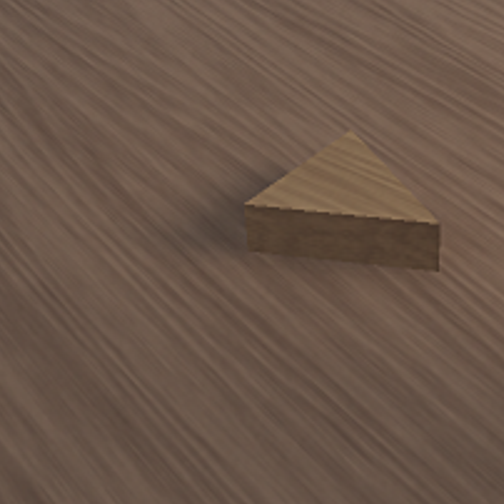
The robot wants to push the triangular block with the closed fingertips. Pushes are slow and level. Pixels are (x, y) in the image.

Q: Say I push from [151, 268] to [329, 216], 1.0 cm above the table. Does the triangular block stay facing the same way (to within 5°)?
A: No.
